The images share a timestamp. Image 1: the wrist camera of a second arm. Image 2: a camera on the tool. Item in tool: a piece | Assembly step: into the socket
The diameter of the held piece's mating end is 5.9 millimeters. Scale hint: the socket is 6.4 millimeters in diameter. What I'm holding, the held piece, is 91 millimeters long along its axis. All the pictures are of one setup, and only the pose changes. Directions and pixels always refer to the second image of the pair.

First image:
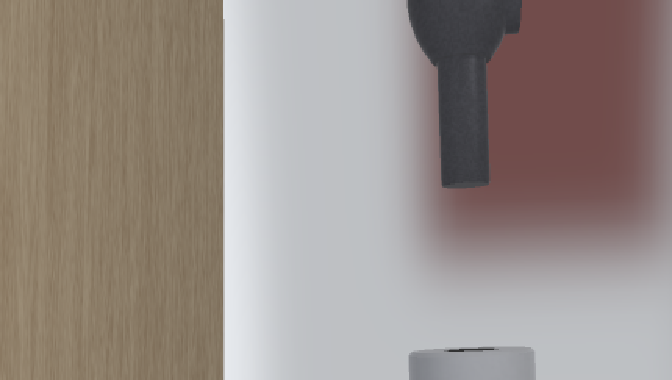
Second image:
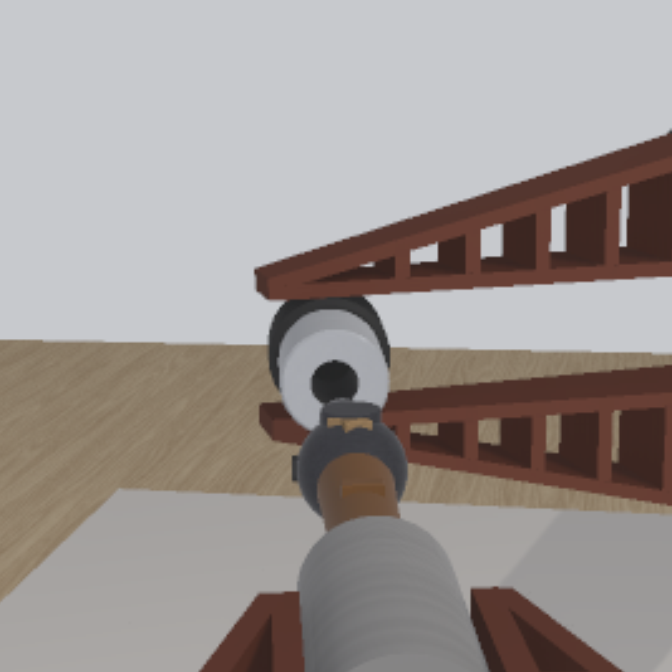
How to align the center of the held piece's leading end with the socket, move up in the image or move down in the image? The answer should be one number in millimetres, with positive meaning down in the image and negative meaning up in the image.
0.0
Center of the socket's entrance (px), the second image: [334, 383]
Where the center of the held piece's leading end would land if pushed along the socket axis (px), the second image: [334, 383]
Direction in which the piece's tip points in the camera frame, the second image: [0.05, -0.29, 0.96]

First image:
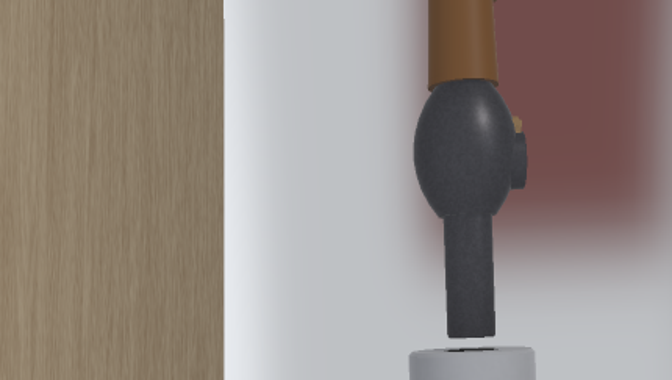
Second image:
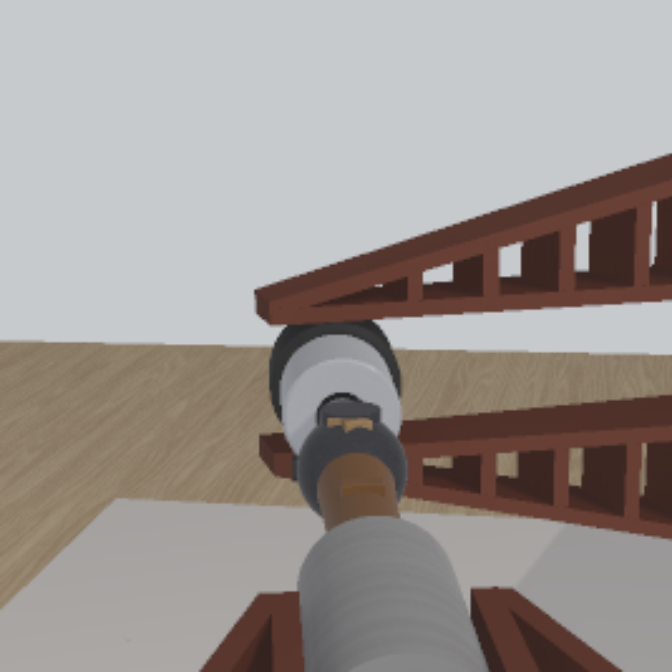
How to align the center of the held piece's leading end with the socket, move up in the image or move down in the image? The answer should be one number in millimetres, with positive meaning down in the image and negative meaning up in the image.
0.1
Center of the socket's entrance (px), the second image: [341, 417]
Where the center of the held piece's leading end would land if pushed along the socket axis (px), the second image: [341, 416]
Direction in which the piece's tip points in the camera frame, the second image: [0.05, -0.29, 0.96]

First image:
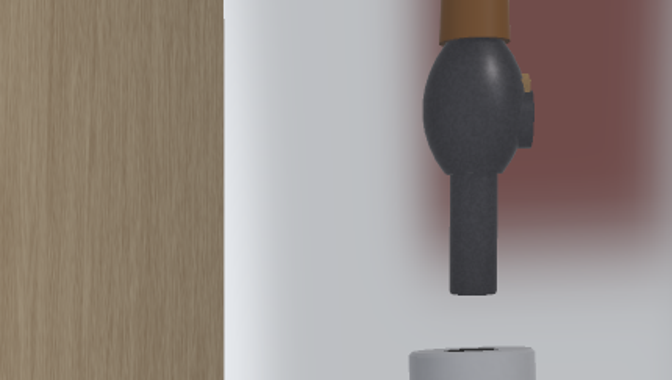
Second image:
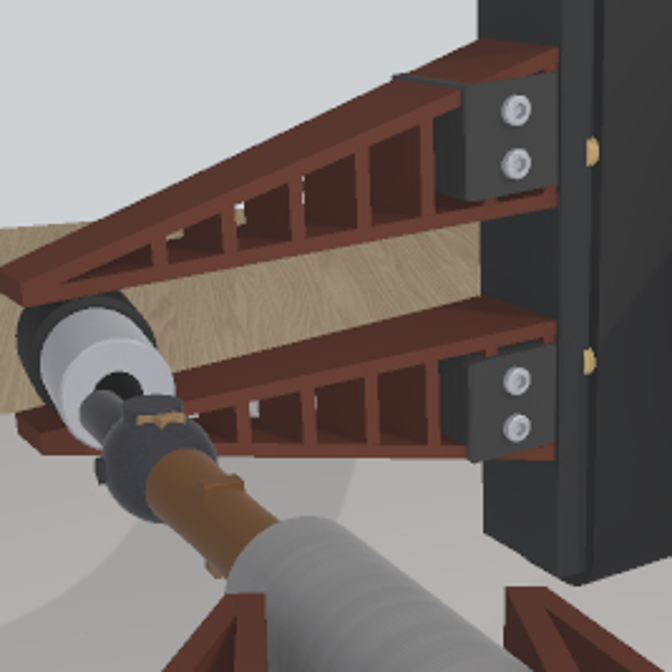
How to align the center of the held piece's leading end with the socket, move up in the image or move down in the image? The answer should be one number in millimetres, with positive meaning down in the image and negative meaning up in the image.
0.4
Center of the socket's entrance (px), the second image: [117, 396]
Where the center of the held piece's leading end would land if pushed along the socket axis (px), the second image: [90, 395]
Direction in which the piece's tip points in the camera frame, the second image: [-0.34, -0.30, 0.89]

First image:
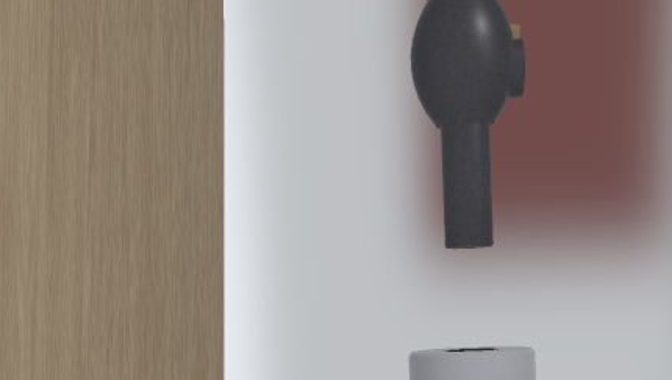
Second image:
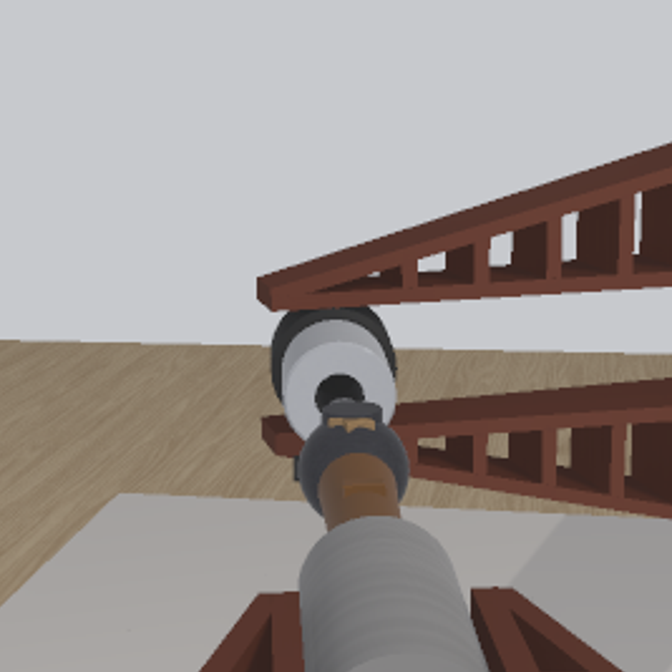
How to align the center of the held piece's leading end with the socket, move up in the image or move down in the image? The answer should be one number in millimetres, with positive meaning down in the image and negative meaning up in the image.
0.2
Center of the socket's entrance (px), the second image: [339, 397]
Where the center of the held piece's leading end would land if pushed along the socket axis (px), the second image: [339, 396]
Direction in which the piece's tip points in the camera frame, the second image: [0.05, -0.29, 0.96]
